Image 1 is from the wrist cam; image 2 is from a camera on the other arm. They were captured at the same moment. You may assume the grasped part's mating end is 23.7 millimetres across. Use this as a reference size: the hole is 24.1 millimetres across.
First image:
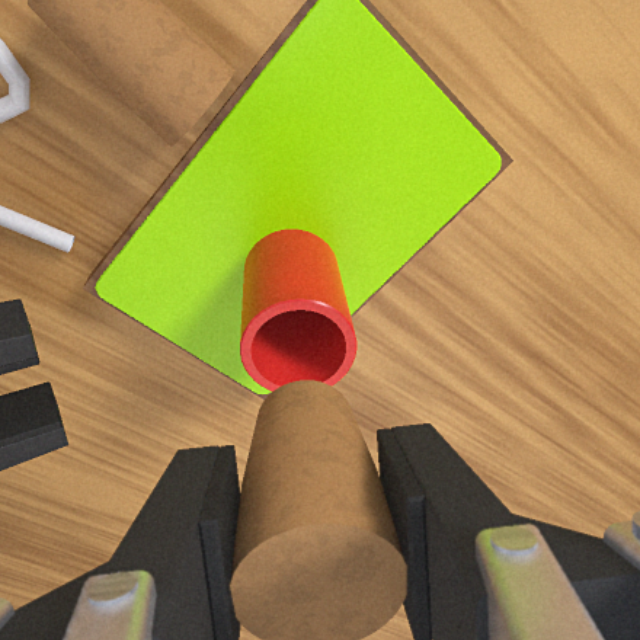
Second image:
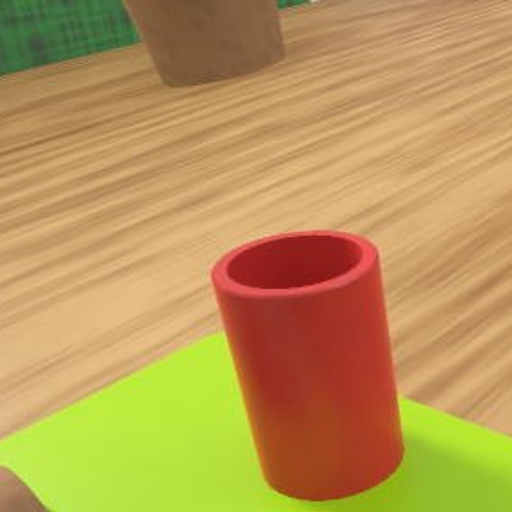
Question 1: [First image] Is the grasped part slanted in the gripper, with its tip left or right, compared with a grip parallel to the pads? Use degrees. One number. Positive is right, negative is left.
0
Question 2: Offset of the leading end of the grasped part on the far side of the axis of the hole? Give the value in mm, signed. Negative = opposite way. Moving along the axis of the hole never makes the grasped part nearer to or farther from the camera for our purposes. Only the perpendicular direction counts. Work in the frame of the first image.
-5
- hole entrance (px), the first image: [299, 351]
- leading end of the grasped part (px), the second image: [224, 68]
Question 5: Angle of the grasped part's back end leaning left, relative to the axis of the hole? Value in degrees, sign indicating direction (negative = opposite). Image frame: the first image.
0
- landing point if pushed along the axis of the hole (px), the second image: [266, 263]
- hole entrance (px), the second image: [295, 260]
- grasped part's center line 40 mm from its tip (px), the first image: [319, 584]
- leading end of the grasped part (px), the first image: [304, 420]
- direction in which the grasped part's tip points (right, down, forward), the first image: [-0.10, -0.45, 0.89]
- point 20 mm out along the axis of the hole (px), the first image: [303, 401]
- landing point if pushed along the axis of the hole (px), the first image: [296, 334]
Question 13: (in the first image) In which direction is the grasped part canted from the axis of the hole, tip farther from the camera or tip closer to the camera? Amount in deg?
farther, 6°
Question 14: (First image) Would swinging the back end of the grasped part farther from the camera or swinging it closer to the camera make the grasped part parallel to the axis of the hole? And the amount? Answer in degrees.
farther, 6°
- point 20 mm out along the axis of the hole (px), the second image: [273, 145]
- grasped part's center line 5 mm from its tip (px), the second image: [213, 33]
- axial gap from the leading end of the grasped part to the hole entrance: 32 mm
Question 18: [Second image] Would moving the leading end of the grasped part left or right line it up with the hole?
right
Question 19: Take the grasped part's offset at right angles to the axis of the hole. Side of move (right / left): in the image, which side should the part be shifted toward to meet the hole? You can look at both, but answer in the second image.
Right
